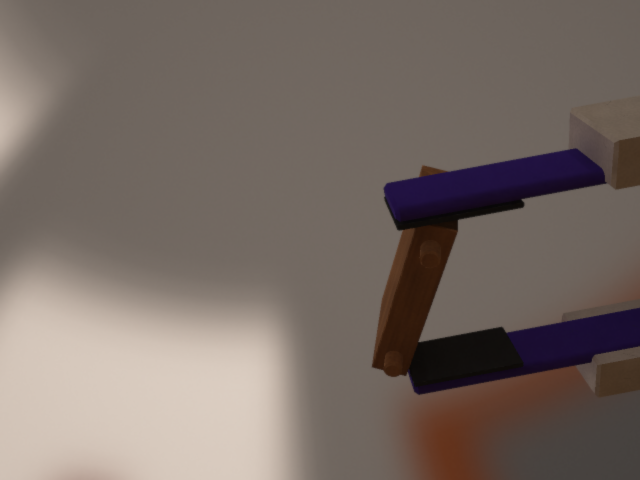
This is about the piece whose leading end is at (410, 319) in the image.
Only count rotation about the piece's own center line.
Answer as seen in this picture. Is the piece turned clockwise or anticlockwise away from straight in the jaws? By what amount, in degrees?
clockwise, 20 degrees
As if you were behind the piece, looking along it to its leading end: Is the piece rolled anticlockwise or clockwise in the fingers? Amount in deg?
anticlockwise, 20 degrees
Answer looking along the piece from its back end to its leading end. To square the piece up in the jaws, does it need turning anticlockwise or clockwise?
clockwise
